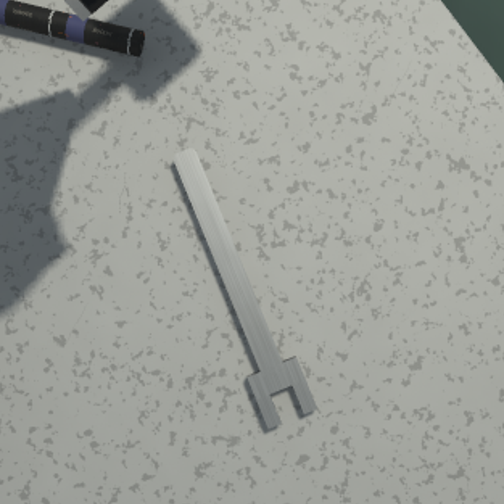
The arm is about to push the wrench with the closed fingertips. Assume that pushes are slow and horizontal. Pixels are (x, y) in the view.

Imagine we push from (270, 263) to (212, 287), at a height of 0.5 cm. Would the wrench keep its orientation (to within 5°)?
No.

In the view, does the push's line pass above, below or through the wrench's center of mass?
Above it

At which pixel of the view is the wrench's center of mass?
(242, 296)
